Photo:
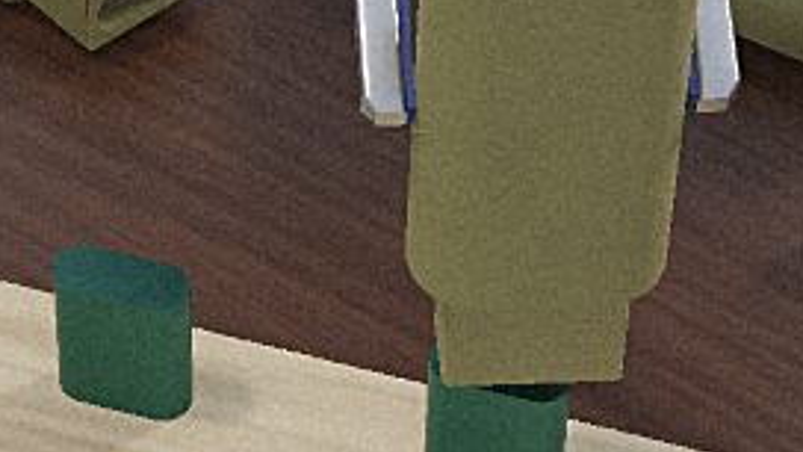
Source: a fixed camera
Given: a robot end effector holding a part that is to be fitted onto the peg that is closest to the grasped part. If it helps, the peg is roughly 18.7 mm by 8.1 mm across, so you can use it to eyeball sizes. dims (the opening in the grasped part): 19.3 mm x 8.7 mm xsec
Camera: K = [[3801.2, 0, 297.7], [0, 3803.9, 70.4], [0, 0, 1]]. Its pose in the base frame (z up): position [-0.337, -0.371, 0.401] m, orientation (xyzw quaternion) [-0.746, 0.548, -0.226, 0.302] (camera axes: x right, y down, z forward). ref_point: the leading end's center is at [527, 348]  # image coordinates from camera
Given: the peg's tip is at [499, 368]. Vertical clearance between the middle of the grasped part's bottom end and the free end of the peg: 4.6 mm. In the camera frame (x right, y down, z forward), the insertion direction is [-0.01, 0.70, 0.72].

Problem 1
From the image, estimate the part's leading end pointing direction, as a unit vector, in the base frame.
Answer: [-0.04, 0.00, -1.00]

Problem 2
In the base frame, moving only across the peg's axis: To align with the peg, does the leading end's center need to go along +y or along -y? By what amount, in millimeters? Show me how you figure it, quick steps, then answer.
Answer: Move right ≈ -3.3 mm, along [0.20, -0.98, 0.00]
Move farther from the camera ≈ 0.3 mm, along [0.98, 0.20, 0.00]
y: -3.3 × -0.98 + 0.3 × 0.2 = 3.3 mm
=> 3.3 mm +y

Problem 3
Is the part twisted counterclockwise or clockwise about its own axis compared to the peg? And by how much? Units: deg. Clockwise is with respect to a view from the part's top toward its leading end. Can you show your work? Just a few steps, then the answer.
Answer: Across its leading end, its midline runs from [437, 352] to [616, 345]
Matched to the peg, that would run from [440, 328] to [614, 369]
So it's rolled about 21° counterclockwise
=> 21° counterclockwise

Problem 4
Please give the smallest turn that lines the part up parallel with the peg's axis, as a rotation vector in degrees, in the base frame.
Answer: [0, -2, 0]

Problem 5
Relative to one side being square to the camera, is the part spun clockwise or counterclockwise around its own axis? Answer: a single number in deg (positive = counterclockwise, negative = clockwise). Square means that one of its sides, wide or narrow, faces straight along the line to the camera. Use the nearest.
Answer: +10

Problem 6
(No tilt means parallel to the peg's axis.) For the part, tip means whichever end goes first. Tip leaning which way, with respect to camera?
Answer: Toward the camera.

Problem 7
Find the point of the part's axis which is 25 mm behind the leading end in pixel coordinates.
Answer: [539, 211]

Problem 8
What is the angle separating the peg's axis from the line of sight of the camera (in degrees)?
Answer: 40

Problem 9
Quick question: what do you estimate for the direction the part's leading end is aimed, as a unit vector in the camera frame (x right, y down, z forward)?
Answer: [-0.02, 0.72, 0.69]

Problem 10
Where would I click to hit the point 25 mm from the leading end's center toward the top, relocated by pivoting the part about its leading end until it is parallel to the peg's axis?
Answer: [537, 217]

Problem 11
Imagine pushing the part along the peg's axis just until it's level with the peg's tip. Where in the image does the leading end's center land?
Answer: [525, 372]

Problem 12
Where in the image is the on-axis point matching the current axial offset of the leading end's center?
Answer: [501, 345]
